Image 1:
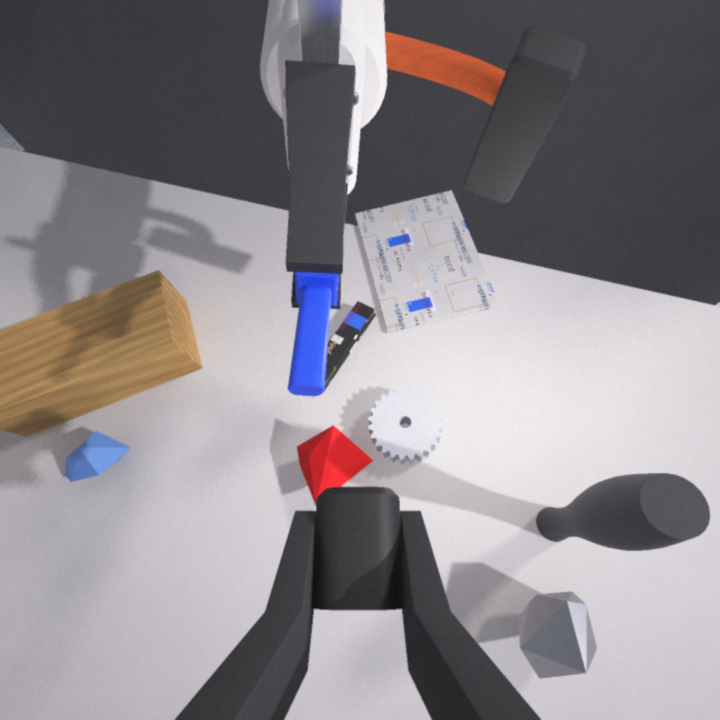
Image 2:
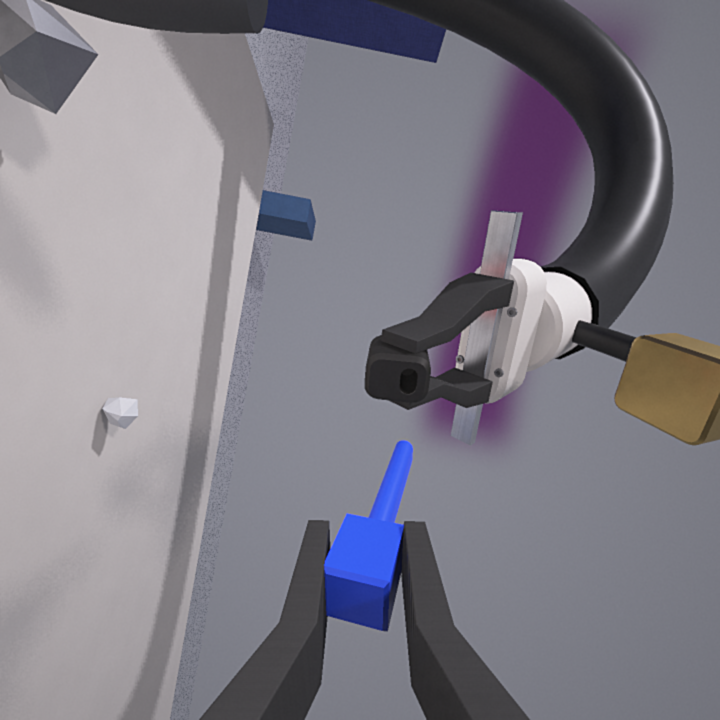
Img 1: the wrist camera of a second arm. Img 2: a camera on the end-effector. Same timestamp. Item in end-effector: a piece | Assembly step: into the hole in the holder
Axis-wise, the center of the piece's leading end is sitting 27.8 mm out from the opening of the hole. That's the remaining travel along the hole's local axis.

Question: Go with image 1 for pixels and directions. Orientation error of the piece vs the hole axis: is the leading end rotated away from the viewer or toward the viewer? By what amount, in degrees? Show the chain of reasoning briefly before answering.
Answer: Leading end at x=305, y=390
50 mm back along its center line: x=318, y=275
If it were straight, that would be at x=314, y=255
The difference has a component of 18.1 px away from the viewer
At about 1.91 px/mm, that's 18.1 / 1.91 = 9.5 mm
Its back end leans asin(9.5 / 50) = 11° that way, so its leading end points toward the viewer
Answer: 11° toward
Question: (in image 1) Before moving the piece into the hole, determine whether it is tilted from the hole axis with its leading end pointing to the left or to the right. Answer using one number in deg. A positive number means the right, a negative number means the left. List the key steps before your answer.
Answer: Leading end at x=305, y=390
50 mm back along its center line: x=318, y=275
If it were straight, that would be at x=314, y=255
The difference has a component of 3.4 px to the right
At about 2.88 px/mm, that's 3.4 / 2.88 = 1.2 mm
Its back end leans asin(1.2 / 50) = 1° that way, so its leading end points to the left
Answer: -1
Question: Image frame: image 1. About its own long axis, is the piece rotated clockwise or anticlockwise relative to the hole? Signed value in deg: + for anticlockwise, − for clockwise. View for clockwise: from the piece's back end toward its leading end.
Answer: 4
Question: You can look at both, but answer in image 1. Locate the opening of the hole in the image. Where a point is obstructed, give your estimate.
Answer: x=357, y=491
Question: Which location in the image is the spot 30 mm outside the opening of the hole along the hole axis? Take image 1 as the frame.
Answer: x=357, y=383
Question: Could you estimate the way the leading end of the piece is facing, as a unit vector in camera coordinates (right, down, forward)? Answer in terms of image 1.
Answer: [-0.01, 0.79, -0.61]
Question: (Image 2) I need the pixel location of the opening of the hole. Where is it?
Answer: x=408, y=381
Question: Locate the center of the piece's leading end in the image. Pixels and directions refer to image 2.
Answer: x=404, y=452
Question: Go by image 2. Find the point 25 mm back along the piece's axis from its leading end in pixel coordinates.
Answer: x=389, y=498
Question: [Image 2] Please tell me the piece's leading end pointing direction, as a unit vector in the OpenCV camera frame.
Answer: [0.28, -0.34, 0.90]
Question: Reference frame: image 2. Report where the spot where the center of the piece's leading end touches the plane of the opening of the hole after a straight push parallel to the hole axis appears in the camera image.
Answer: x=403, y=414
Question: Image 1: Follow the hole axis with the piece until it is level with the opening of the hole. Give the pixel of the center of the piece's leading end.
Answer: x=299, y=491
